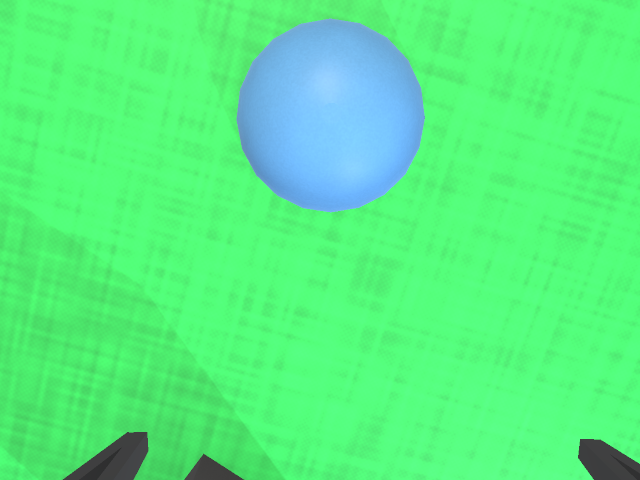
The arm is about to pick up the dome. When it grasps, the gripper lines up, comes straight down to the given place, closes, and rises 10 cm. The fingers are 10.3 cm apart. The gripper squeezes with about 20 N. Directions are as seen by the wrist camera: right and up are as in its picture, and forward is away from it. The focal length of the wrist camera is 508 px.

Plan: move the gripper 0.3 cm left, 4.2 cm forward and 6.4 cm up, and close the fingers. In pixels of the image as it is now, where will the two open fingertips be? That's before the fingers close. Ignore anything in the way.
(183, 191) and (503, 195)

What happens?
It slips out as the fingers close.

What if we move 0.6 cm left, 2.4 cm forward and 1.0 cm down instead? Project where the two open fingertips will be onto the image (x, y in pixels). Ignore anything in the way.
(154, 445) and (515, 451)

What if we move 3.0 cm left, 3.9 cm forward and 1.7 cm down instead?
(95, 445) and (421, 451)
